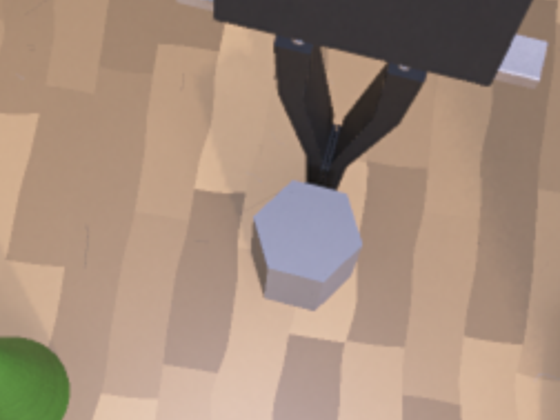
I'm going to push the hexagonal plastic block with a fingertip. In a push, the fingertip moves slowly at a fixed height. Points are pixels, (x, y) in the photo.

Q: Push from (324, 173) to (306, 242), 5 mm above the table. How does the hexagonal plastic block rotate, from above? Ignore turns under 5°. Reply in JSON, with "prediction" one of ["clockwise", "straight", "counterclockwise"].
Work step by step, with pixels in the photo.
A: In the photo, it goes mostly down.
The center of mass is at (304, 247). Projected to the push's height, it's at (301, 259).
The push's line passes through the center of mass.
Pushing down, through the center of mass, slides it with almost no turn.
Answer: {"prediction": "straight"}
